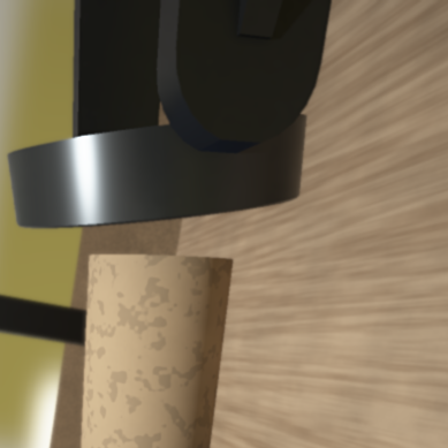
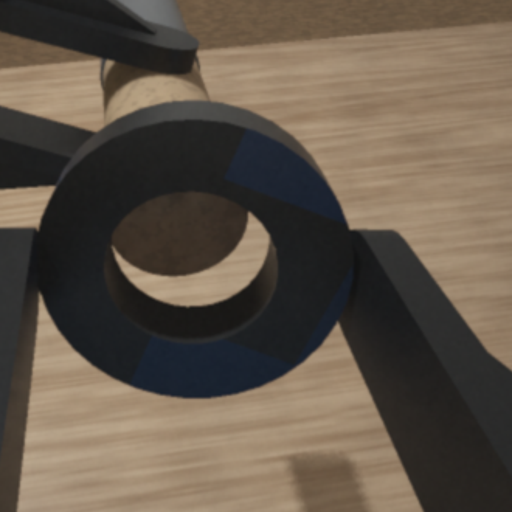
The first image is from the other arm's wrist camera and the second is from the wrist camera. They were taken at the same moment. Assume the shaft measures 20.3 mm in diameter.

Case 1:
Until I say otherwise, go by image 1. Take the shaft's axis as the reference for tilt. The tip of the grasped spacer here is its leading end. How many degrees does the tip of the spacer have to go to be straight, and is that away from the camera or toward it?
10°, toward the camera
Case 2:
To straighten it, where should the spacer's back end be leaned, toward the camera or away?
It should be leaned away from the camera.
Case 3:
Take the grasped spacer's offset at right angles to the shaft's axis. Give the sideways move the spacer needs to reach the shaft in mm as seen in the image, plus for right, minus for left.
+1.7 mm
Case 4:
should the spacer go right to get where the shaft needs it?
yes
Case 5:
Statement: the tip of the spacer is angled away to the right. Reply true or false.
true
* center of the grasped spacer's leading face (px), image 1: (150, 210)
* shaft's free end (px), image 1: (159, 257)
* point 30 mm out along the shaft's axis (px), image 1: (180, 7)
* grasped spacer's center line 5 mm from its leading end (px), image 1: (149, 170)
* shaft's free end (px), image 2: (177, 221)
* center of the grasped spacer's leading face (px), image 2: (189, 238)
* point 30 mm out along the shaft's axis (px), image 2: (207, 386)
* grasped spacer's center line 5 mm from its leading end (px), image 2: (189, 256)
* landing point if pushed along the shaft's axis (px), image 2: (183, 212)
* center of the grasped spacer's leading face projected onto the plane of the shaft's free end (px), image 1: (147, 257)
